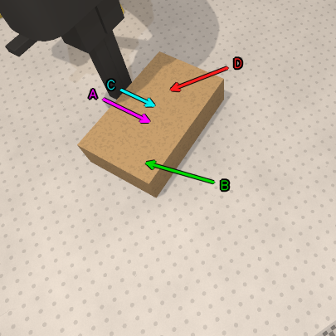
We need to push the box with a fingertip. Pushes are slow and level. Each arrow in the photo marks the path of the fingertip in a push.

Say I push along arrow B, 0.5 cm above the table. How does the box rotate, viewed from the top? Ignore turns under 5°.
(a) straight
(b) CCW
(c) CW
c

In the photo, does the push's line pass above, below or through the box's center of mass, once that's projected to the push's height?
Below it

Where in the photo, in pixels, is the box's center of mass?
[157, 119]

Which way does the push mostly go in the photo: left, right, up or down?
left

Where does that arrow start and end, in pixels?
From [213, 182] to [147, 163]
